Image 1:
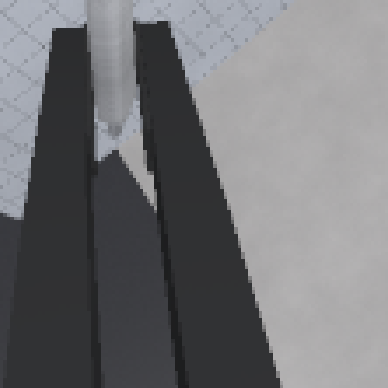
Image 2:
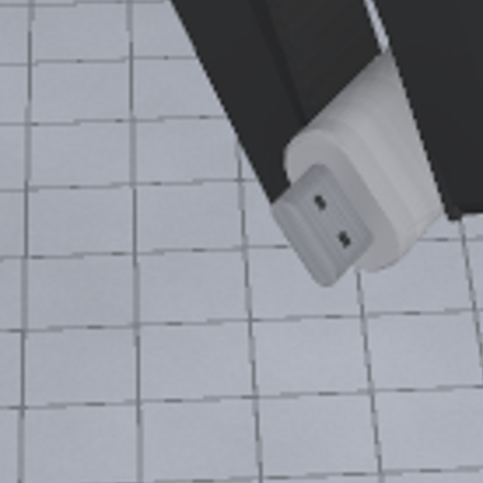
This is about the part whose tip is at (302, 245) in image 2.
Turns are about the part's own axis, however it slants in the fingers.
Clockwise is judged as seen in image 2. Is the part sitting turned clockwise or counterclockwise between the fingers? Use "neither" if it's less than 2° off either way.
counterclockwise

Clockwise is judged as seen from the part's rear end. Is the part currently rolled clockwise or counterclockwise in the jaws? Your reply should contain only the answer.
clockwise

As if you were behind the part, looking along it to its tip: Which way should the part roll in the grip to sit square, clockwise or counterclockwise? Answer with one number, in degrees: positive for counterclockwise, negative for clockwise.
18
